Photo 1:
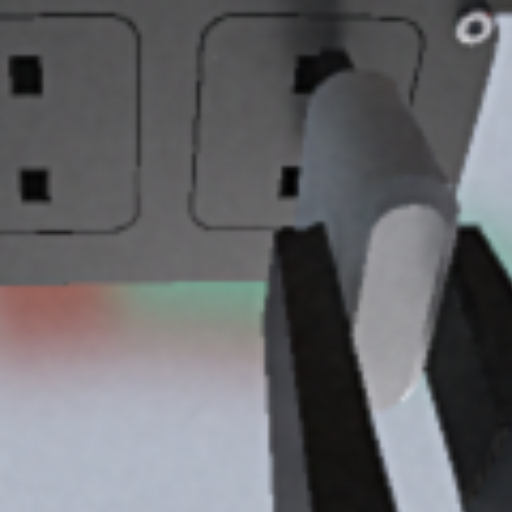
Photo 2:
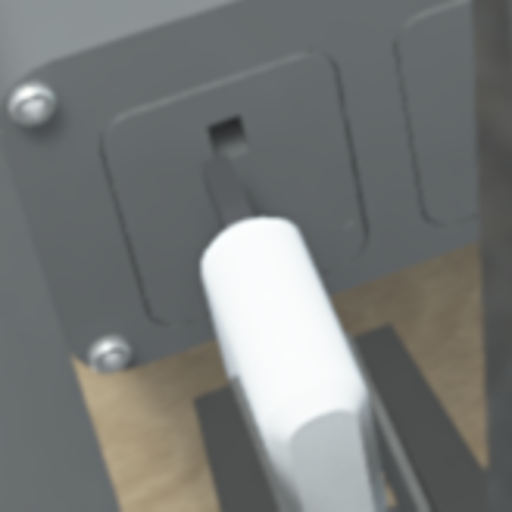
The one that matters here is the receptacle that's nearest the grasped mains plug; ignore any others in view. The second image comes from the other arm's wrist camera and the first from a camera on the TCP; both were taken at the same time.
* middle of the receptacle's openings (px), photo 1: (302, 131)
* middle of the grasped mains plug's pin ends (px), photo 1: (323, 127)
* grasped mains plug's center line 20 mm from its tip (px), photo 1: (348, 197)
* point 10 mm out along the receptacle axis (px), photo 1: (312, 169)
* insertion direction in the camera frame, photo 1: [-0.09, -0.70, 0.71]
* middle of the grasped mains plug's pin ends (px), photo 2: (227, 217)
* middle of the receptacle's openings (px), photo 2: (241, 193)
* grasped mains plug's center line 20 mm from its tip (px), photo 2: (269, 324)
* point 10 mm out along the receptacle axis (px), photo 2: (260, 239)
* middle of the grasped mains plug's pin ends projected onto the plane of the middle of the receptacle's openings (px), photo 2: (224, 210)
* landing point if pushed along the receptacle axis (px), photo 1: (321, 121)

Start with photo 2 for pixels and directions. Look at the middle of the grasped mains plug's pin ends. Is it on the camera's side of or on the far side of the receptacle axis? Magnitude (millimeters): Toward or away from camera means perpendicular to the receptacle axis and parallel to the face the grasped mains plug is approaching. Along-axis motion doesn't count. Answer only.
1.7 mm to the far side

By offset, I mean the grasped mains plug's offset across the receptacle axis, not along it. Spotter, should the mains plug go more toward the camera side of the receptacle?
Yes

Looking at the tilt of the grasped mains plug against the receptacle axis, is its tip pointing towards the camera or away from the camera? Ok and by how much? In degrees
7 degrees towards

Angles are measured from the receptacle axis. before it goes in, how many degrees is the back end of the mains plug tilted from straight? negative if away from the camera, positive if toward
-7°

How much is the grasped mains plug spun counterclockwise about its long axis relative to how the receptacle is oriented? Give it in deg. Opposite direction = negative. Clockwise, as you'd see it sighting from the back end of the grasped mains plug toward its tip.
0
